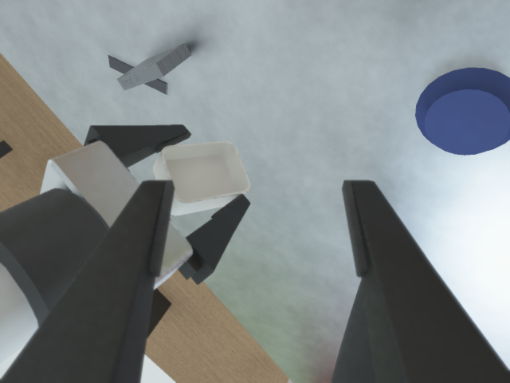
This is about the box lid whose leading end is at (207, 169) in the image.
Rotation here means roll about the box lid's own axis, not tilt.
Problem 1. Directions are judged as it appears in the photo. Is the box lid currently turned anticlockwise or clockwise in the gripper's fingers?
clockwise
